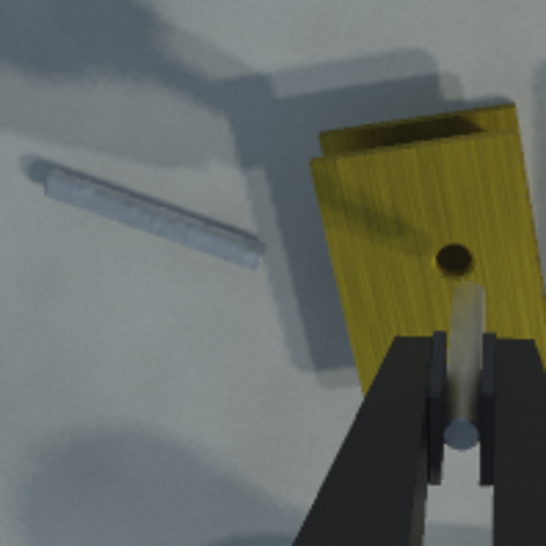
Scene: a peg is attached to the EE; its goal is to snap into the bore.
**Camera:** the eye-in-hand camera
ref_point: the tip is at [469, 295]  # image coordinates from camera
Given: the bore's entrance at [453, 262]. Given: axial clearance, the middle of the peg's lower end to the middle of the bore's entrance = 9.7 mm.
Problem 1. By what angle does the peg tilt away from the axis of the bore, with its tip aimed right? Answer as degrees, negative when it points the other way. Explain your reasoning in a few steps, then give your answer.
Tip at [469, 295]
30 mm back along its center line: [462, 410]
If it were straight, that would be at [462, 410]
The difference has a component of 0.0 px left
At about 8.26 px/mm, that's 0.0 / 8.26 = 0.0 mm
Its tail end leans asin(0.0 / 30) = 0° that way
Answer: 0

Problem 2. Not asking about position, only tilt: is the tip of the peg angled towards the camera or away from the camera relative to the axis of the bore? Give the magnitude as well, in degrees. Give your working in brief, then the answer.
If it were straight, the peg would be seen about 28° from end-on
It's seen about 28° from end-on
Its tail end leans 28 - 28 = 0°
Answer: 0 deg

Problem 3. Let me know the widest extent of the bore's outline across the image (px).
37

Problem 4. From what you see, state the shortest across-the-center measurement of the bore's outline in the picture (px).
33

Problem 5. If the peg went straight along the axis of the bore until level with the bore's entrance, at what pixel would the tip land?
[471, 264]
